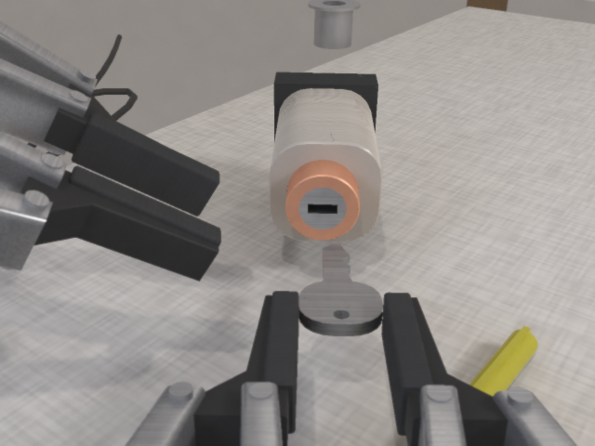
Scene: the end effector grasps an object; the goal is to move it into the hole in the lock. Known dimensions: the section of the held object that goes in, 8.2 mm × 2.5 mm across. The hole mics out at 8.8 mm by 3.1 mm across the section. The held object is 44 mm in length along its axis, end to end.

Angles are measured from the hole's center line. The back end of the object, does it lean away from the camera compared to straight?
No
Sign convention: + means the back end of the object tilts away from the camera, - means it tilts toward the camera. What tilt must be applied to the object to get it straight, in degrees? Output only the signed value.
+5
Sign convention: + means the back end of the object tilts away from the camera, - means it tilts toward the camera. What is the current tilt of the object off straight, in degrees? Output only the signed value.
-5
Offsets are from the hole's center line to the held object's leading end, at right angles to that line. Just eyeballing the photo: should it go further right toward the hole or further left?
It should go further left.
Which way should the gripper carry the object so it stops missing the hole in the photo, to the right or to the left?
It should carry it to the left.
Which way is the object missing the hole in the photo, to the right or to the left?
It's missing it to the right.
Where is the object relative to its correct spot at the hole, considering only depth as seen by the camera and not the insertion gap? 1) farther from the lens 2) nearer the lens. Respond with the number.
1
